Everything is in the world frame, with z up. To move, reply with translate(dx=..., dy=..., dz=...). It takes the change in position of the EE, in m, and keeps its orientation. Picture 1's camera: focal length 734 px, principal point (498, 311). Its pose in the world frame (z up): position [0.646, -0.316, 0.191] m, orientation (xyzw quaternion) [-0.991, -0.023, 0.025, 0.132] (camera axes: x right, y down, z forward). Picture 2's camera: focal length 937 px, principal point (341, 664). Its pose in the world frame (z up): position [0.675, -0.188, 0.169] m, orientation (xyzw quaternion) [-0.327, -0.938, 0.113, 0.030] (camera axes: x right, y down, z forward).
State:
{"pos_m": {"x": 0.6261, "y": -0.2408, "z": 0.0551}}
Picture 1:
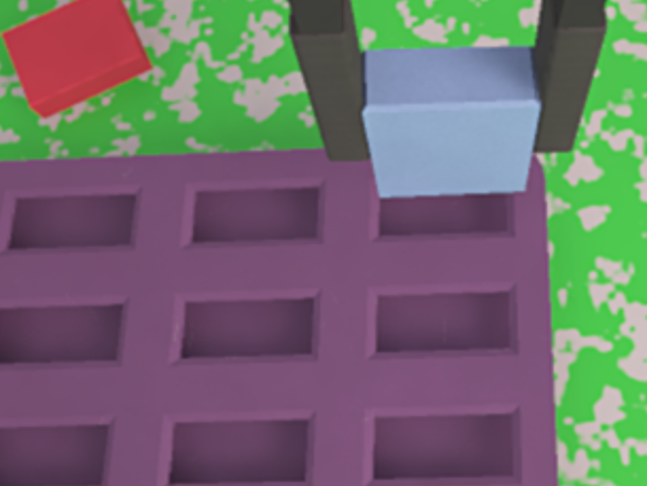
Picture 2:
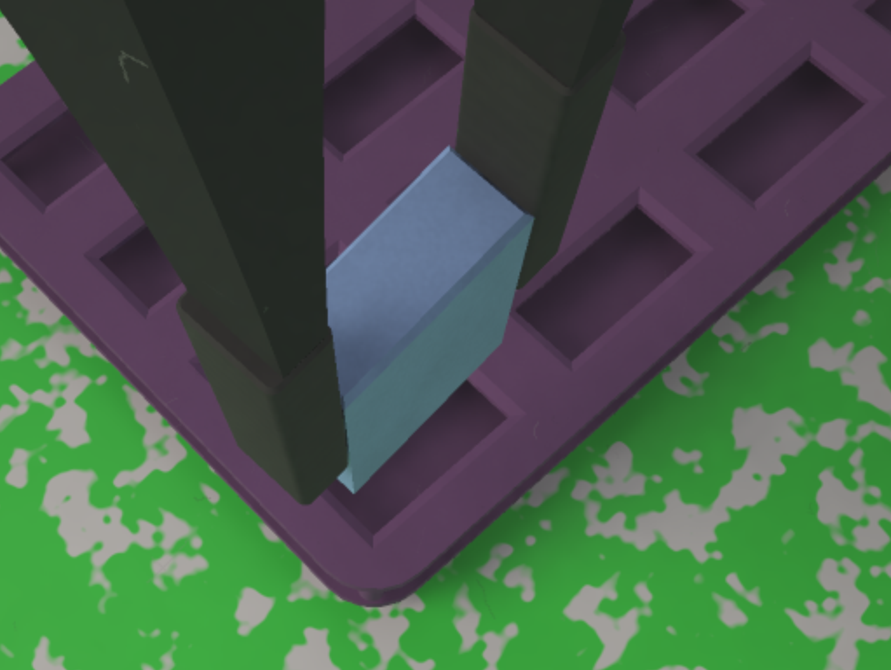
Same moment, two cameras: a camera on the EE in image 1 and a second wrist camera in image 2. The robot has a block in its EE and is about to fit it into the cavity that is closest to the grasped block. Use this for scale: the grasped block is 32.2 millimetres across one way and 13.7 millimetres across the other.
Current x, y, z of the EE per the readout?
{"x": 0.6261, "y": -0.2408, "z": 0.0551}
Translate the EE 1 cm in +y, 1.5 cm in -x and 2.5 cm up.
translate(dx=-0.0150, dy=0.0100, dz=0.0250)
